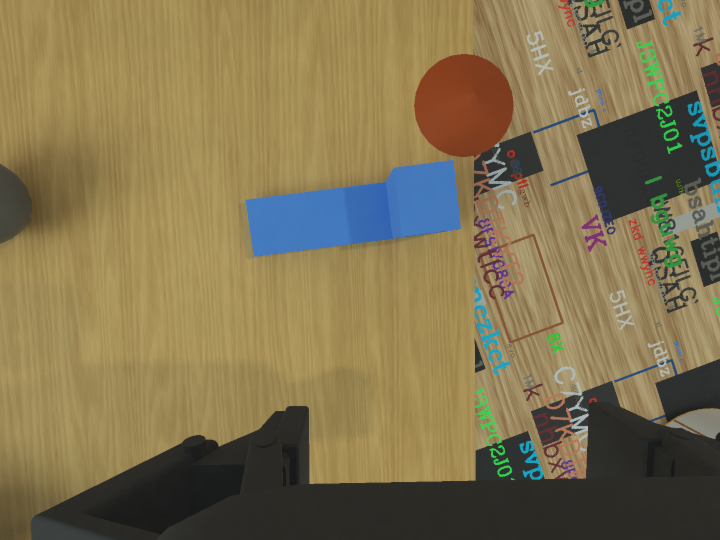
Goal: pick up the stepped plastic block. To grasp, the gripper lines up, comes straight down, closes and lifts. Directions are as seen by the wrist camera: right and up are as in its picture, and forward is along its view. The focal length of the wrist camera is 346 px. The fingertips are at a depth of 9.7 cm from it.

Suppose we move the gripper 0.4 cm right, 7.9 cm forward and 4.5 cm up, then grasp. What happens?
The fingers miss it, and close on air.

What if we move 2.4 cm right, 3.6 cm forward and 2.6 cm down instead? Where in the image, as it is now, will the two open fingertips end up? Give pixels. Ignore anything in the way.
(385, 467) and (587, 464)

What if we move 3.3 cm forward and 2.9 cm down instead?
(322, 480) and (529, 476)

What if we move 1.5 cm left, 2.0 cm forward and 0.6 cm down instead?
(273, 435) and (504, 431)
